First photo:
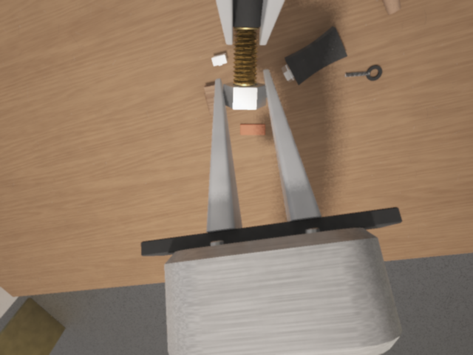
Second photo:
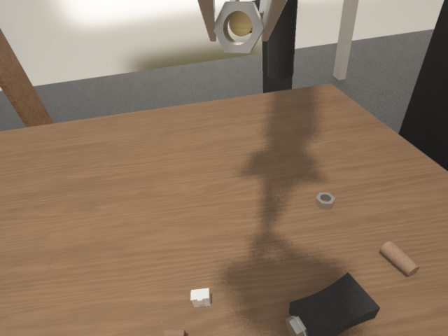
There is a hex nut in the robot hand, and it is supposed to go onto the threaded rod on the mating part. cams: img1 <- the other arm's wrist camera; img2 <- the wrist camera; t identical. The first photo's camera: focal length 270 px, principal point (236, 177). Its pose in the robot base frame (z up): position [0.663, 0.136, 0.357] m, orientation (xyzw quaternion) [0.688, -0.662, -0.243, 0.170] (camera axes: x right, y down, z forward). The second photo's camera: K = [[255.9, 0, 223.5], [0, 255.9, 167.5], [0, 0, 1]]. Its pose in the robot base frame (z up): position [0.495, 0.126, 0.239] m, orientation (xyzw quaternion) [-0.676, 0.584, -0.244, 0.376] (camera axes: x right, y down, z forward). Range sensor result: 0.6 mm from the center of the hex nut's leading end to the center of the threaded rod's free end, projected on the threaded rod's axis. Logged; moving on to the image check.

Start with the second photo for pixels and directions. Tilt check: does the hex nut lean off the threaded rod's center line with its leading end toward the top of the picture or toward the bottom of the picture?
Down
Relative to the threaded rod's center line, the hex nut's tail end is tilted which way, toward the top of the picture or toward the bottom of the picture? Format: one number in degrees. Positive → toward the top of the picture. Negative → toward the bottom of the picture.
3.1
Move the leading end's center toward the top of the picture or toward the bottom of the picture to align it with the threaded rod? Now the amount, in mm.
Up, 1.9 mm
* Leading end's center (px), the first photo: (245, 84)
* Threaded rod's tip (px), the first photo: (244, 83)
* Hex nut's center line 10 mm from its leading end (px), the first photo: (244, 104)
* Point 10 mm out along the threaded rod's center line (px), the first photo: (244, 104)
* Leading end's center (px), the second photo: (241, 27)
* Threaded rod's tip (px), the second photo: (241, 22)
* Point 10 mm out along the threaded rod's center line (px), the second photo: (237, 24)
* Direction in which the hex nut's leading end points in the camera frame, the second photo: [0.21, -0.51, 0.84]
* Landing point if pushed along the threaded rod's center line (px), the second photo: (241, 27)
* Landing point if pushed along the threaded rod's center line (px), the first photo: (245, 83)
